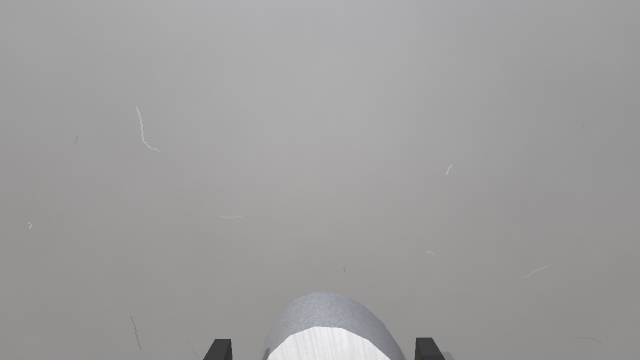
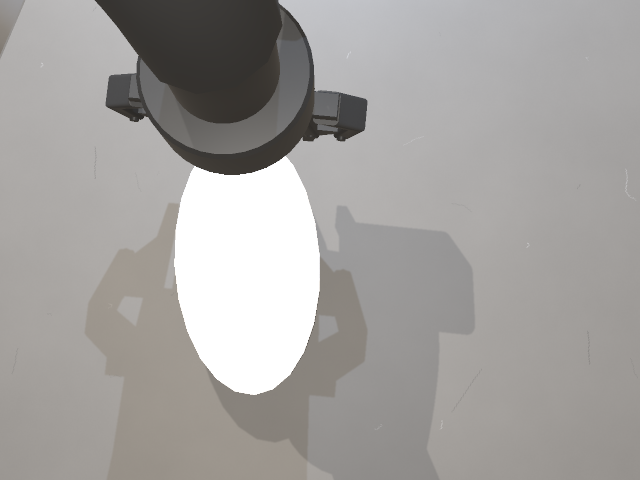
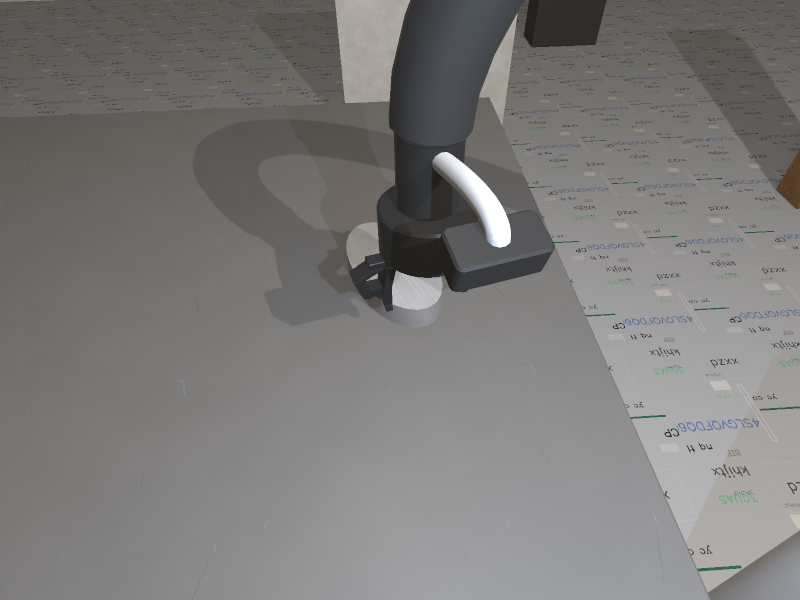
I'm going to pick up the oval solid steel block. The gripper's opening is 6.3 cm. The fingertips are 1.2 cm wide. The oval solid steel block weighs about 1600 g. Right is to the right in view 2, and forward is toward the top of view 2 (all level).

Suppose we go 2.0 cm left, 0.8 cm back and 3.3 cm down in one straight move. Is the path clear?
No.
